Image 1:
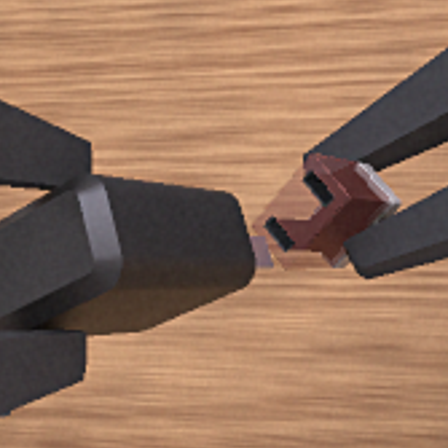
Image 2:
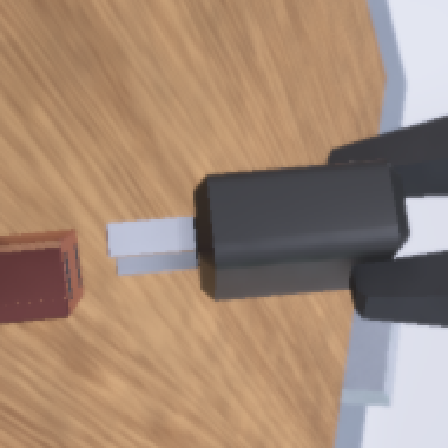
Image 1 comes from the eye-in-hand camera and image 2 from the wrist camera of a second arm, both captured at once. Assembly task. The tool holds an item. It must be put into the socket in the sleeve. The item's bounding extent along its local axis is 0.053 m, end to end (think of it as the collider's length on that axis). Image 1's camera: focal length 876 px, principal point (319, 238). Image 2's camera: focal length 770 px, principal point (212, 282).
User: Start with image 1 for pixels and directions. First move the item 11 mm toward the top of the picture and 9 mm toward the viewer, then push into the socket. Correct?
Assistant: No. Roll the item 23.2° anticlockwise, as seen from its rear end. Then make that move, and push it straight in.
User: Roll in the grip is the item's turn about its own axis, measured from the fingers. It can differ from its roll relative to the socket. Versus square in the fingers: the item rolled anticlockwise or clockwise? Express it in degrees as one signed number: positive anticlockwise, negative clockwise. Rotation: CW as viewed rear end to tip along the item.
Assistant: +21.0
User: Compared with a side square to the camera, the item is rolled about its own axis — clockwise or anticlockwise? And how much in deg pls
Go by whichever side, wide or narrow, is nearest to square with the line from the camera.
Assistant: Anticlockwise, 20.8°
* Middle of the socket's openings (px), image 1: (298, 211)
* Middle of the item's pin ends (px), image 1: (242, 264)
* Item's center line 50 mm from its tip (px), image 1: (40, 261)
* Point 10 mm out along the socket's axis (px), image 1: (269, 209)
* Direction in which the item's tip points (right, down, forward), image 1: [0.52, 0.03, 0.85]
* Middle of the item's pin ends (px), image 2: (111, 251)
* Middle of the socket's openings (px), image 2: (73, 270)
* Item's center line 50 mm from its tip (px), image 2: (372, 228)
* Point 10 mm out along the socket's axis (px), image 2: (131, 264)
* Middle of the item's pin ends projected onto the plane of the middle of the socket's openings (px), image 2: (82, 254)
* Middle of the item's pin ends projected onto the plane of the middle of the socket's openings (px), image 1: (259, 264)
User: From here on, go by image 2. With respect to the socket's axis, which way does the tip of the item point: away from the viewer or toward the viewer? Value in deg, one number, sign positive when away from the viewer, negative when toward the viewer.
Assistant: +0.5
